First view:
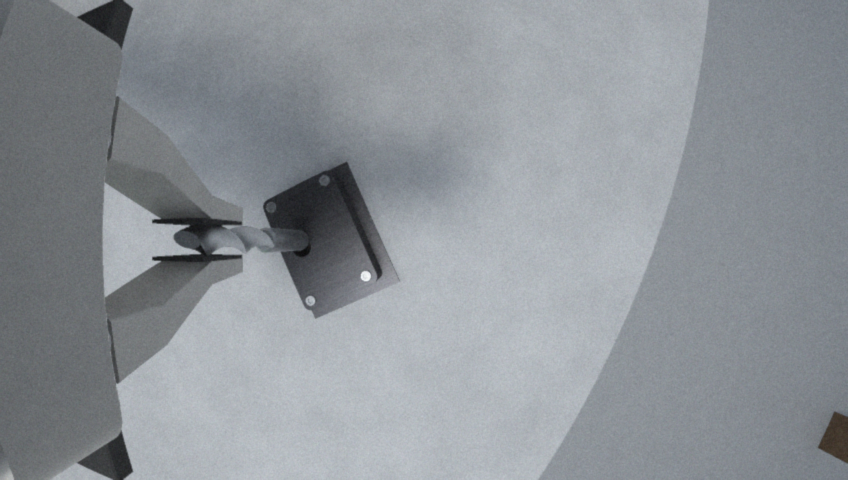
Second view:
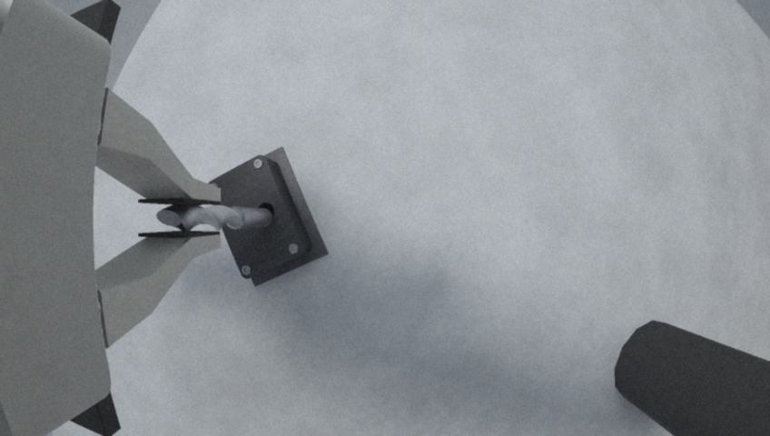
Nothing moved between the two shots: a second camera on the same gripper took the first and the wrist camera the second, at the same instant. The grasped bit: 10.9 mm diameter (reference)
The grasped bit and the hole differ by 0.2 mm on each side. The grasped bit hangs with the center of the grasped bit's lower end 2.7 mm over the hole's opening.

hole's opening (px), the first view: (301, 247)
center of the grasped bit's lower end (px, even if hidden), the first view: (300, 240)
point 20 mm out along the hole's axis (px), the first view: (289, 247)
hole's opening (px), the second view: (265, 211)
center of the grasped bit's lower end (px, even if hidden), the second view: (264, 217)
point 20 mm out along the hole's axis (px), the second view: (254, 210)
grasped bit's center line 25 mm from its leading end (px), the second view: (249, 217)
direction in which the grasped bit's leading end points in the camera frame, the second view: [-0.02, 0.00, 1.00]
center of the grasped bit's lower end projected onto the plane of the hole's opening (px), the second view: (265, 217)
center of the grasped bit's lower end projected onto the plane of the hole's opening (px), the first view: (301, 240)
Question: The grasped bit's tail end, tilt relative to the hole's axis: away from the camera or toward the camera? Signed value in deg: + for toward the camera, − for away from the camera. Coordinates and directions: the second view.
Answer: 1
